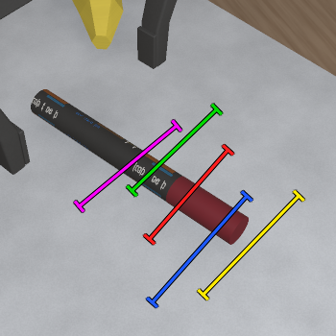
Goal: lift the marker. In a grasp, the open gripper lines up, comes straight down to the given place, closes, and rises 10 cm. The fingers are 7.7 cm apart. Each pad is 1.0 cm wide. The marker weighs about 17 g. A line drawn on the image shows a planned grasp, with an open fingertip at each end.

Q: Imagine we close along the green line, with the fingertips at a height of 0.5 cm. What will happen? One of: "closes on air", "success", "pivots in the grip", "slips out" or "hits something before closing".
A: success
